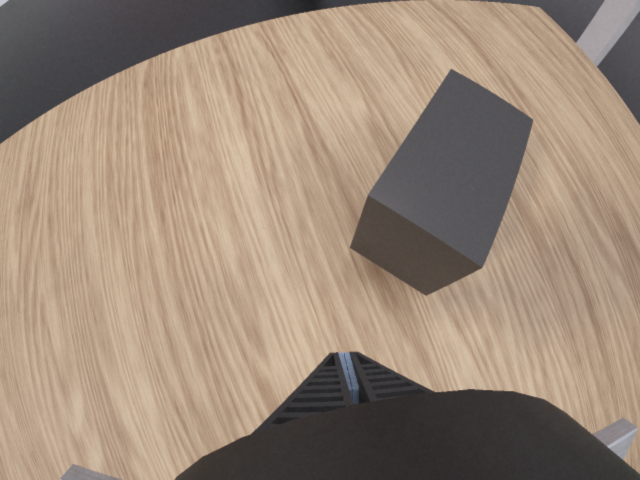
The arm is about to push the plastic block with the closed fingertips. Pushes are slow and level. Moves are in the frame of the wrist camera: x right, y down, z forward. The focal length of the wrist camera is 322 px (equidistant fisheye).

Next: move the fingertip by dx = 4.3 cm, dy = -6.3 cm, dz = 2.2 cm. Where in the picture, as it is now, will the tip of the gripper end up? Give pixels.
(440, 197)

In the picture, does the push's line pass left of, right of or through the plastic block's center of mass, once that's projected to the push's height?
Through it

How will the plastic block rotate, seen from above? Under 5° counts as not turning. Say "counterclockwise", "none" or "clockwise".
none

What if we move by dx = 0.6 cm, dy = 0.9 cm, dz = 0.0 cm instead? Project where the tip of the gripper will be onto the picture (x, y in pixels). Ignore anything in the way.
(360, 386)

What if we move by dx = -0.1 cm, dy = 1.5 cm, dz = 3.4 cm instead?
(336, 368)

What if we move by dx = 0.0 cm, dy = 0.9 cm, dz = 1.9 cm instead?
(340, 367)
